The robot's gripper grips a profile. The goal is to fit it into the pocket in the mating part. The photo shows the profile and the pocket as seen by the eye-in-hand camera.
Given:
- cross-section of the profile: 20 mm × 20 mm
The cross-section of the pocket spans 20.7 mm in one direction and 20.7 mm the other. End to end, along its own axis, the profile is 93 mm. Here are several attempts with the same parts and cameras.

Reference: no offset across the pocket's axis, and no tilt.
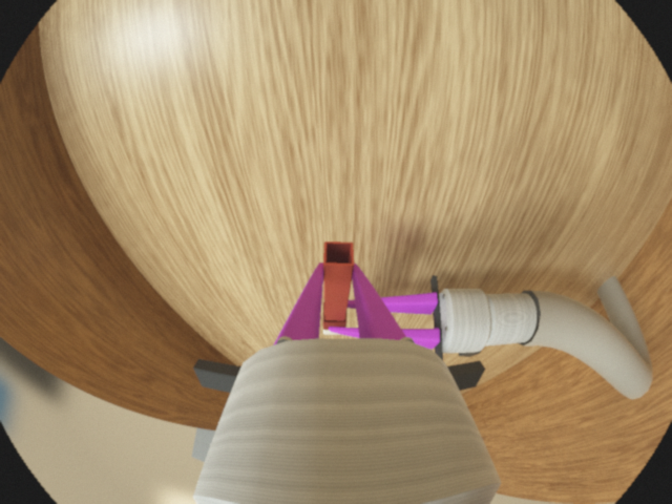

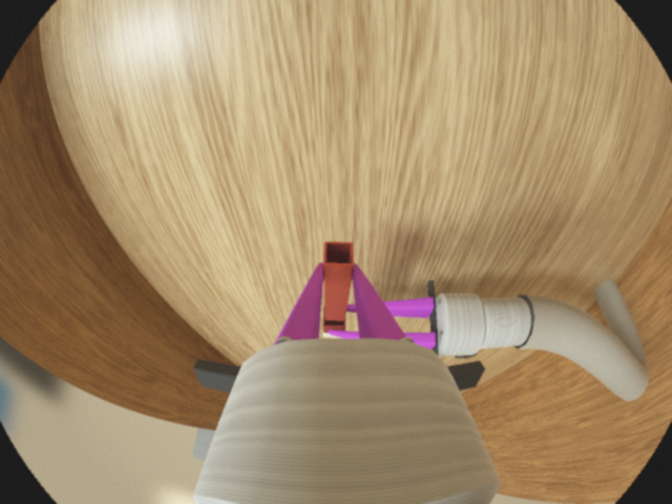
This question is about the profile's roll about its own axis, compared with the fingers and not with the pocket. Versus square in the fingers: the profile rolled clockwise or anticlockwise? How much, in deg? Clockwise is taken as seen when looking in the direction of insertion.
0 deg
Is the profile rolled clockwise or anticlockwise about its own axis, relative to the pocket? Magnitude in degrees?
0 deg
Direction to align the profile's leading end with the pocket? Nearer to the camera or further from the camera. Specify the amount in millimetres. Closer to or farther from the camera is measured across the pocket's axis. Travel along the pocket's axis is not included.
Nearer, 0.1 mm
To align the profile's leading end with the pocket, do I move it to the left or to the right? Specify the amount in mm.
Left, 0.1 mm
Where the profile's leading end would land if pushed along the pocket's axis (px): [334, 316]
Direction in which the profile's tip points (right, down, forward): [-0.03, 0.62, 0.78]

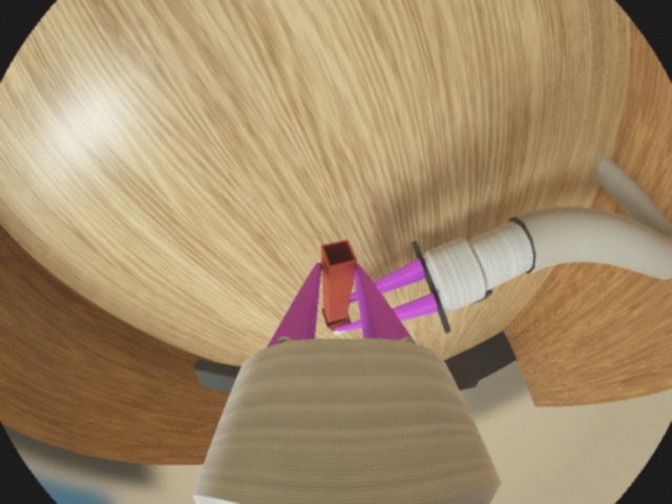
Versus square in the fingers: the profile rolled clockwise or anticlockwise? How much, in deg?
Anticlockwise, 17 deg
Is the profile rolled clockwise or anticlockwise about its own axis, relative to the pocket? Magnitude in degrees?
0 deg
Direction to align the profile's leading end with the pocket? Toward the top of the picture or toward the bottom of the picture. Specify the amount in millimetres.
Up, 2.4 mm
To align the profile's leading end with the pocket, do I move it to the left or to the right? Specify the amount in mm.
Left, 5.8 mm
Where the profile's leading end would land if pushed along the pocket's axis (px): [339, 315]
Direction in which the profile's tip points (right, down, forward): [-0.03, 0.62, 0.78]
